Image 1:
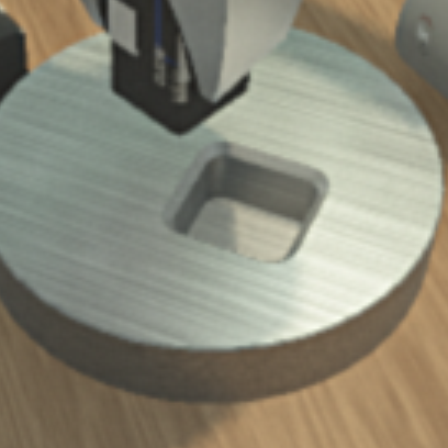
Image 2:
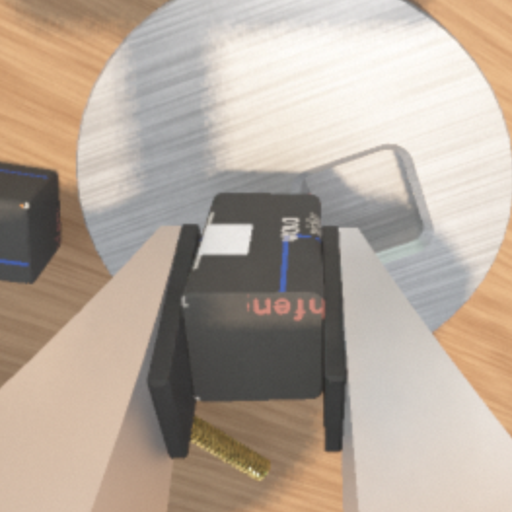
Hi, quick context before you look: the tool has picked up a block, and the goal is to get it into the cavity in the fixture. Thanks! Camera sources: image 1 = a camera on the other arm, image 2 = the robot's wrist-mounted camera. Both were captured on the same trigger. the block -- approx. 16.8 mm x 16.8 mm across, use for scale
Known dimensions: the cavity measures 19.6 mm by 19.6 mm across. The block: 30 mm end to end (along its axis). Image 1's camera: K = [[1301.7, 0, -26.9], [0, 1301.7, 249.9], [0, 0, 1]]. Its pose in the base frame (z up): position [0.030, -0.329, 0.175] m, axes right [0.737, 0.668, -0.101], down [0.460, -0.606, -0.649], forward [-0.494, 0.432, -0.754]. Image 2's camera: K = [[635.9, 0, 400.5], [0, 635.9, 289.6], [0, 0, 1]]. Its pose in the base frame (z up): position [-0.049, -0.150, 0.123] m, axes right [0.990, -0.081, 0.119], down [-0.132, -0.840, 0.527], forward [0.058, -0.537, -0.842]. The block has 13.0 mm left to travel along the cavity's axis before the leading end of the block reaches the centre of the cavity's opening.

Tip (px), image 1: (179, 89)
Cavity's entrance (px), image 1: (246, 199)
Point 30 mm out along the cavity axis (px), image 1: (257, 61)
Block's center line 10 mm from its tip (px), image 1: (180, 42)
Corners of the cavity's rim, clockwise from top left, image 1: (214, 143), (324, 178), (280, 260), (166, 221)
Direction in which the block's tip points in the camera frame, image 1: [0.10, 0.65, 0.75]
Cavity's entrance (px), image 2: (364, 213)
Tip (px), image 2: (269, 239)
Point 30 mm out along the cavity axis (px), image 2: (379, 300)
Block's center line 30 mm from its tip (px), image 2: (255, 350)
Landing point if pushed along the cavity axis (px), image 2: (273, 206)
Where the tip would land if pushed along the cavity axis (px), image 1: (178, 145)
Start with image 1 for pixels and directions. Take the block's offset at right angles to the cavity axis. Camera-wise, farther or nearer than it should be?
Farther
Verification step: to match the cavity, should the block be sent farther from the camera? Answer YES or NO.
NO
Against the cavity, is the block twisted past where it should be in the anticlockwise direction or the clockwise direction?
clockwise
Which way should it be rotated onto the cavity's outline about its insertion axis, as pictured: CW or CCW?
CCW
